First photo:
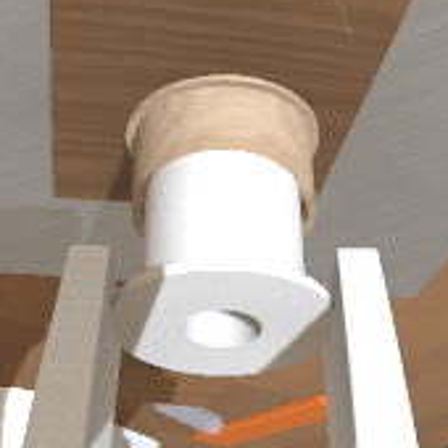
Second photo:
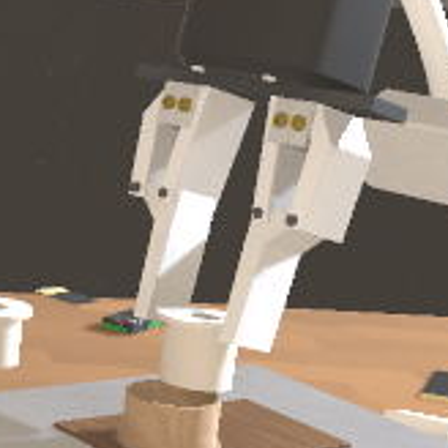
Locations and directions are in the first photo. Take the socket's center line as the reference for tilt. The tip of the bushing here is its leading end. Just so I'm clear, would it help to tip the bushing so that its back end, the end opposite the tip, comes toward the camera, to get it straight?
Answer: No
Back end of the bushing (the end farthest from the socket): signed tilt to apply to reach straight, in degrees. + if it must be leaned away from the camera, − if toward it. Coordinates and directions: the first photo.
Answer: 4.6°
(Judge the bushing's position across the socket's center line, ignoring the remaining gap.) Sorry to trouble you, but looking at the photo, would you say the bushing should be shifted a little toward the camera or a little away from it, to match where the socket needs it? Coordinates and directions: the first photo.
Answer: away
